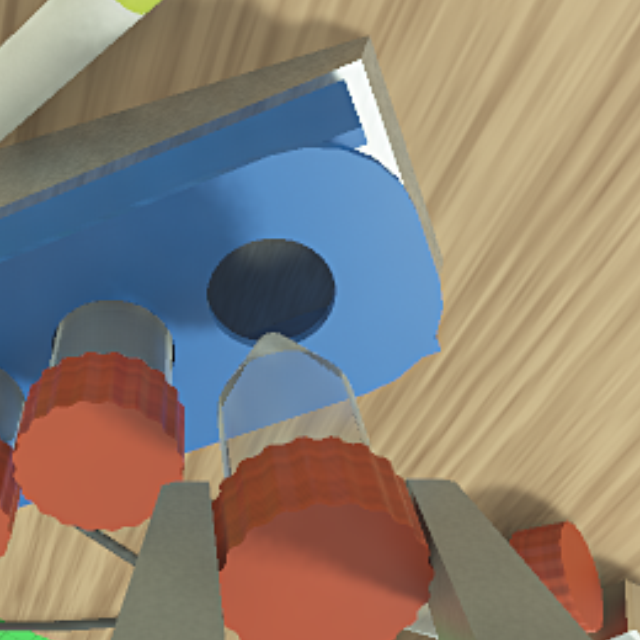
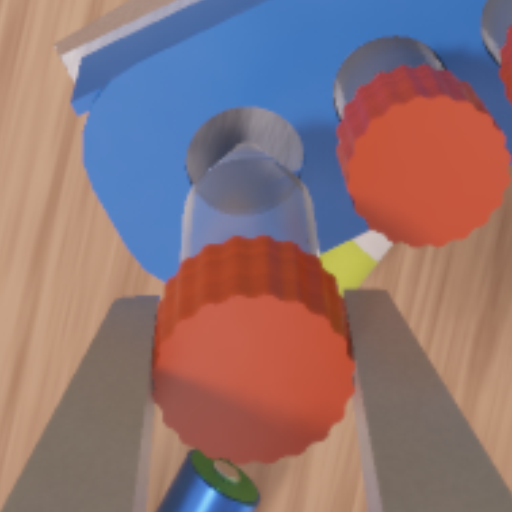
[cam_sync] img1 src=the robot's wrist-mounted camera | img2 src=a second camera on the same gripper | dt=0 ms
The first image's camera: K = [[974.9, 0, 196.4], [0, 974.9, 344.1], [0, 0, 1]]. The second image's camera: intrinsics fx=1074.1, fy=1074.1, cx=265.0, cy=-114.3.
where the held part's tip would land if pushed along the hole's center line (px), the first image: x=269, y=321
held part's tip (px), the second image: x=247, y=155
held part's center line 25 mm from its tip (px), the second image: x=249, y=242
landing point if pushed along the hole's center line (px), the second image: x=244, y=135
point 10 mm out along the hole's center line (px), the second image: x=248, y=189
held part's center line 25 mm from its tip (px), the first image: x=292, y=438
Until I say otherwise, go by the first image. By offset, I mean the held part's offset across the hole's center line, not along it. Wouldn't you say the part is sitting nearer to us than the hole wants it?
No
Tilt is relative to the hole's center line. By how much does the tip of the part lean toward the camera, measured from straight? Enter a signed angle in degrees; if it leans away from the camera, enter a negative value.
-2.9°
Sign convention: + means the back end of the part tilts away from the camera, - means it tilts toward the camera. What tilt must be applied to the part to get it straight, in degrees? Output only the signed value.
+2.9
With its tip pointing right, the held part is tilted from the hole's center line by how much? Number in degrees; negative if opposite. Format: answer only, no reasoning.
-3.1
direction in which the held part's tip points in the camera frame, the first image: [-0.04, -0.51, 0.86]
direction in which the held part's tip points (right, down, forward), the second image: [-0.03, -0.28, 0.96]
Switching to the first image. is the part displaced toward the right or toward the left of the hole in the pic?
toward the left
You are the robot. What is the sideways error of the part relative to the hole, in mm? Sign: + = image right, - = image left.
-0.8 mm
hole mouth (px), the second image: x=245, y=161
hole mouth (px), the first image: x=271, y=295
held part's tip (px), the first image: x=272, y=346
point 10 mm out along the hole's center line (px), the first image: x=275, y=328
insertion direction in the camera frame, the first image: [0.00, -0.56, 0.83]
